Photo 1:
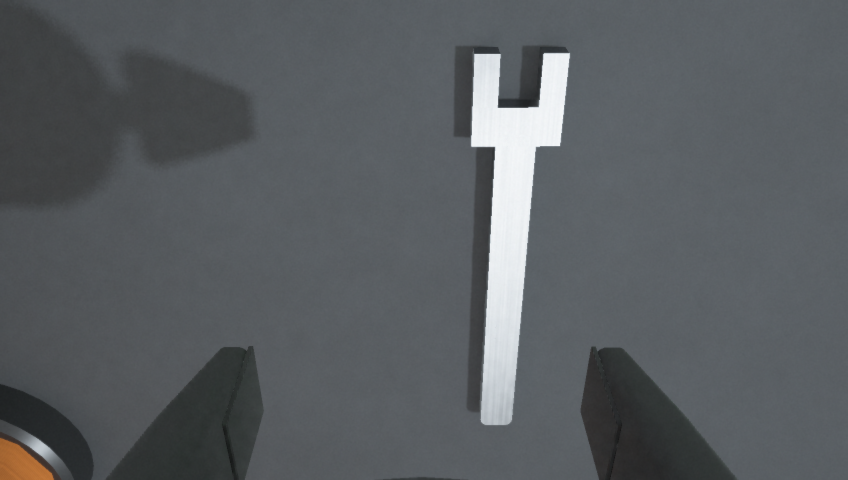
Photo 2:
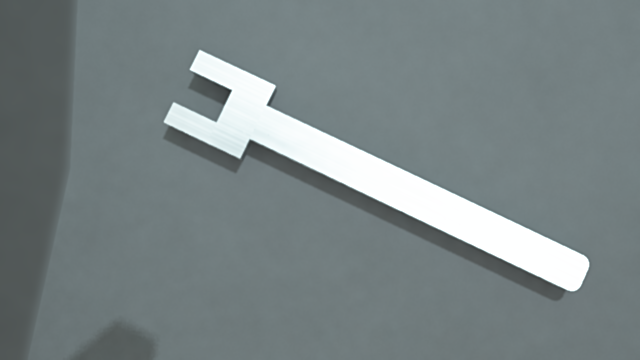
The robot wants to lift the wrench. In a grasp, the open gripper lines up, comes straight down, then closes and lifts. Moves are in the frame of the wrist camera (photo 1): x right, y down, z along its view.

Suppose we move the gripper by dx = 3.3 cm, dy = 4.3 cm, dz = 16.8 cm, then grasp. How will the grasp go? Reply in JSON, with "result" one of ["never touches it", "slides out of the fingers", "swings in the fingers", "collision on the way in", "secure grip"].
{"result": "secure grip"}

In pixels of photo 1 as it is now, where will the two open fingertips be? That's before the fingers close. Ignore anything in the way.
(428, 397) and (567, 397)

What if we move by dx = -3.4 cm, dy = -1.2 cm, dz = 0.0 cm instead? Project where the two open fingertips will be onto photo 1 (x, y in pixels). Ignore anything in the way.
(79, 312) and (405, 313)

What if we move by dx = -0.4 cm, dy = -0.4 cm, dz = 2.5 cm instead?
(269, 336) and (540, 337)

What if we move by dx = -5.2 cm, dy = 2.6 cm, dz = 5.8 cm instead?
(119, 431) and (342, 431)

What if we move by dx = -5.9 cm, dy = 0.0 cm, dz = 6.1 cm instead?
(99, 333) and (318, 333)

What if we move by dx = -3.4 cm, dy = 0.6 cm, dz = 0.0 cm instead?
(77, 413) and (403, 413)

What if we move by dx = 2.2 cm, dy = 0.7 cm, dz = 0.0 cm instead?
(378, 416) and (704, 416)

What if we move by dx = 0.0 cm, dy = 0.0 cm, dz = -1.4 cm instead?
(237, 397) and (605, 397)
